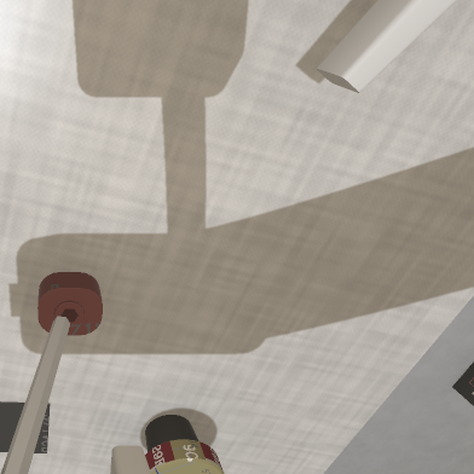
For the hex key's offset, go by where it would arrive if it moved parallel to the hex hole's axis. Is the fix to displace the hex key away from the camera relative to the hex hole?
Yes

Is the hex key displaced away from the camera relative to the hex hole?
No

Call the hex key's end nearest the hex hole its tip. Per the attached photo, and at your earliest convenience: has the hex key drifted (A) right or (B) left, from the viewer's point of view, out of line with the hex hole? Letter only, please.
B

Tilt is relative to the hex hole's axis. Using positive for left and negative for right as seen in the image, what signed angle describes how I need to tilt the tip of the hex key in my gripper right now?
11°
